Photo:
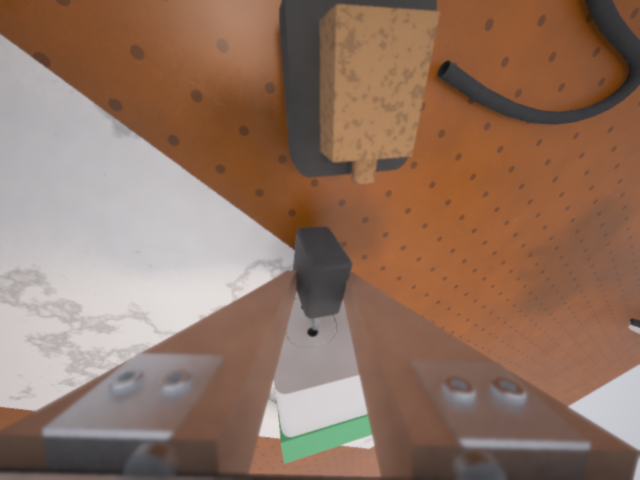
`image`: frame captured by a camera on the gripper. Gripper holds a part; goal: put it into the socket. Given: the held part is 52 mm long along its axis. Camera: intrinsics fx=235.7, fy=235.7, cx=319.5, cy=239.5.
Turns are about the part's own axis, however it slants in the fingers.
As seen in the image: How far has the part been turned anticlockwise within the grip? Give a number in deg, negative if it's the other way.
+20
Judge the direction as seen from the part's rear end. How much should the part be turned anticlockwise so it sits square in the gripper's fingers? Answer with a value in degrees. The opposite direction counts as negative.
-20
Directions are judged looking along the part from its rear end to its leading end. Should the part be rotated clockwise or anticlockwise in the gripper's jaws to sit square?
Clockwise
